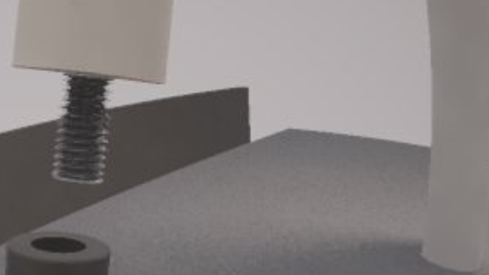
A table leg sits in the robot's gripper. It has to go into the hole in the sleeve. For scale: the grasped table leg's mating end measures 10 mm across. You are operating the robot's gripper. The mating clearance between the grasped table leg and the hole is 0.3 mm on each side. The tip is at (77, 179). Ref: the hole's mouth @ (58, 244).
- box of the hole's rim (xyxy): [30, 236, 86, 253]
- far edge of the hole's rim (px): (59, 237)
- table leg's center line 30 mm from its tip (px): (93, 24)
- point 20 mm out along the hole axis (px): (63, 139)
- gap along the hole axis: 11.8 mm
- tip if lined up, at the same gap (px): (61, 183)
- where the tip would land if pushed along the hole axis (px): (73, 238)
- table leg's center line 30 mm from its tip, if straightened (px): (84, 23)
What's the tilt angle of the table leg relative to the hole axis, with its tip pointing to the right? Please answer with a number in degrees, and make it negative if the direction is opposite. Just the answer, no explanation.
-3
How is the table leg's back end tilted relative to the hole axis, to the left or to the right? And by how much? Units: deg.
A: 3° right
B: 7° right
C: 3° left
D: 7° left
A
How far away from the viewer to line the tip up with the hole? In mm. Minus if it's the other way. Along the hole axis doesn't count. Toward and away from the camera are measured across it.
-4.9
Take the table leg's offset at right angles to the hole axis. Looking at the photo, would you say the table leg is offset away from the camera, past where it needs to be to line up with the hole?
Yes
